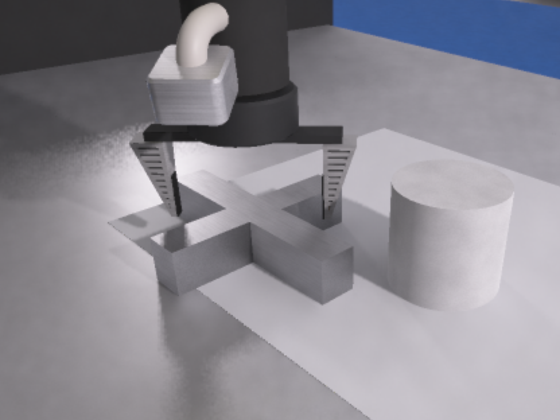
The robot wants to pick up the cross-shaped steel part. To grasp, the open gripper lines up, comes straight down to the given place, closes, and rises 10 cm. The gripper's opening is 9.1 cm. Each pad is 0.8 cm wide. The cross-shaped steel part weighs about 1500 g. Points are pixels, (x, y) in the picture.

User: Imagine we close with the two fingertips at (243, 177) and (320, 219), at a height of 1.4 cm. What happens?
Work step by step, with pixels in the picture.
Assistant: Way in: clear.
The fingers overlap it by 1.5 cm from their tips.
Width at the pads: 2.7 cm
Once gripped, the pads press on it about 15° from head-on.
Weight: about 1500 g
Center of mass: (255, 229), 4.1 cm horizontally from the middle of where it's gripped
That's more twist than the pads can resist.
Answer: It swings in the fingers, since they grip too far from its center of mass.
